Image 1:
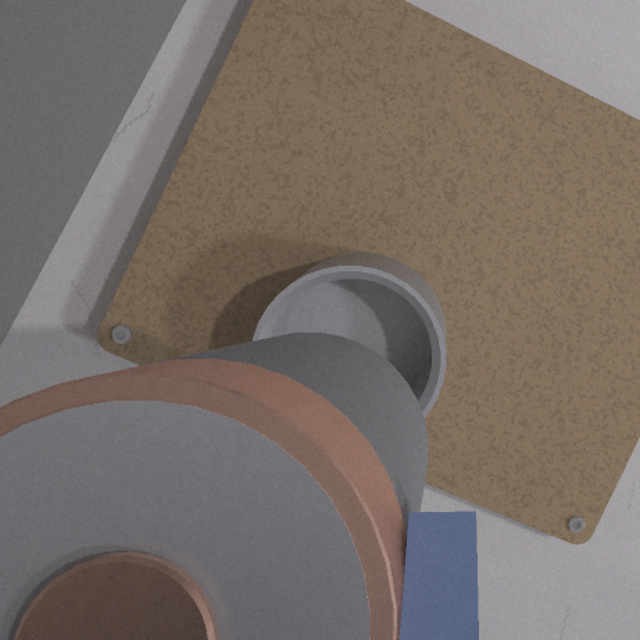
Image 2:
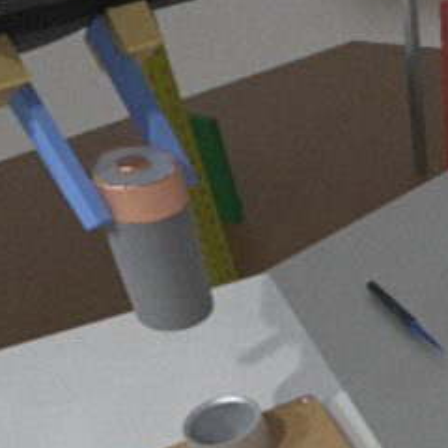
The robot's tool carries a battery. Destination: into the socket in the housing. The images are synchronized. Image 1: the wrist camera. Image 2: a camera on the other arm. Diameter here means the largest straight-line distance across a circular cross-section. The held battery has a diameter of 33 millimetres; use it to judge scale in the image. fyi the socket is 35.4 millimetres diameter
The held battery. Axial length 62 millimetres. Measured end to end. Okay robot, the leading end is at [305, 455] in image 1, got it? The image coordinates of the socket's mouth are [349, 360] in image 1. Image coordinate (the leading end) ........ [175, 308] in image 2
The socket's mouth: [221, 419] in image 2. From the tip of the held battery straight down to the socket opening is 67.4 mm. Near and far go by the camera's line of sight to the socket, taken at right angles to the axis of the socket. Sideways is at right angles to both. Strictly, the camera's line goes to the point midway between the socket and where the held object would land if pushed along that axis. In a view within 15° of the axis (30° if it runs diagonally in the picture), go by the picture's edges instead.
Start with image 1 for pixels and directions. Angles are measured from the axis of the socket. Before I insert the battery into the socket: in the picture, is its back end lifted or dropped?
Lifted
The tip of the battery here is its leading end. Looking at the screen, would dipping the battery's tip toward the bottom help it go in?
No
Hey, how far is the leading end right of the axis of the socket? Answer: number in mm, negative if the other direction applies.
2.1
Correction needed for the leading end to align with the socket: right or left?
left
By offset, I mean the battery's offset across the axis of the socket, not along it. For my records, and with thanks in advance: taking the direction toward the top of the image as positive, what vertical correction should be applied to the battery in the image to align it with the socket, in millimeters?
-3.9 mm
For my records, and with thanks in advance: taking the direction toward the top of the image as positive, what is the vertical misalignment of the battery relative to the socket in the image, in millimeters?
+3.9 mm
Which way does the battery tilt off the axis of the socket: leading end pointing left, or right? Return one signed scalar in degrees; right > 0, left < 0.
0
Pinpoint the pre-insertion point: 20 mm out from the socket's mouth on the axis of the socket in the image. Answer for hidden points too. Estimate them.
[337, 386]
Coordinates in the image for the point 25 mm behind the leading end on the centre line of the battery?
[261, 501]
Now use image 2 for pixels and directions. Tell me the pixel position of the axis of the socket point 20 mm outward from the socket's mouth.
[209, 389]
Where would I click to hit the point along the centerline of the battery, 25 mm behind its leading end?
[160, 256]
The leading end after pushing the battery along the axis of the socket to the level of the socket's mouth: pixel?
[223, 424]
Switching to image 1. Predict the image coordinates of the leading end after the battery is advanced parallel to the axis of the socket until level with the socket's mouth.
[359, 342]
